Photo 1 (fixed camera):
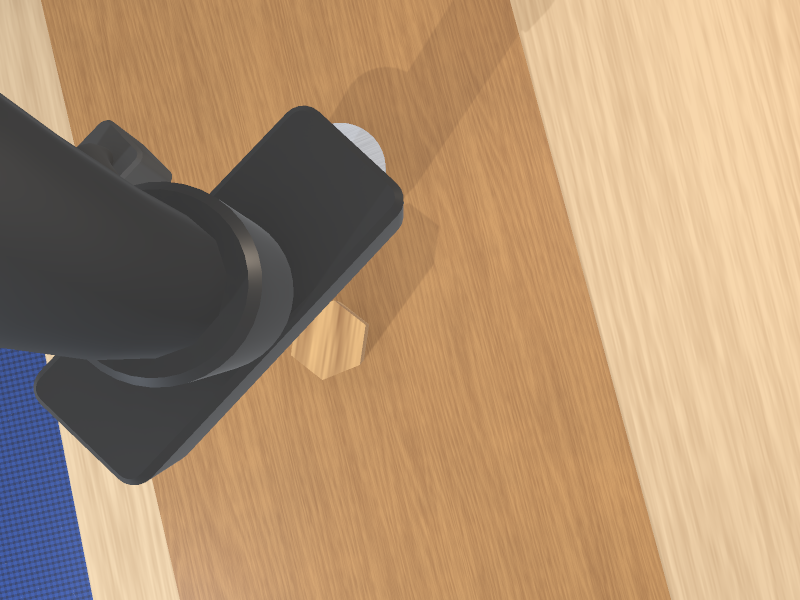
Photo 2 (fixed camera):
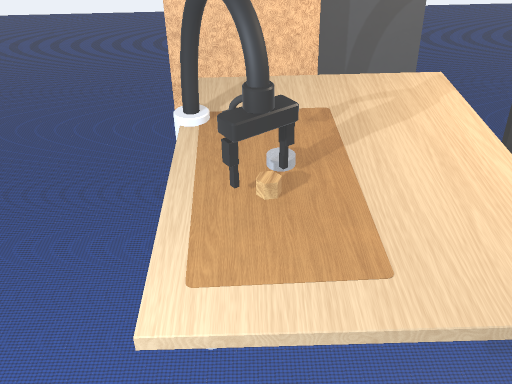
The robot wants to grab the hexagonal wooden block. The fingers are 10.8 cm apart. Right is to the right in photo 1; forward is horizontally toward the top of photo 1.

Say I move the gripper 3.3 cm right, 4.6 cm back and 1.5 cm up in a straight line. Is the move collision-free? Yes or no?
Yes
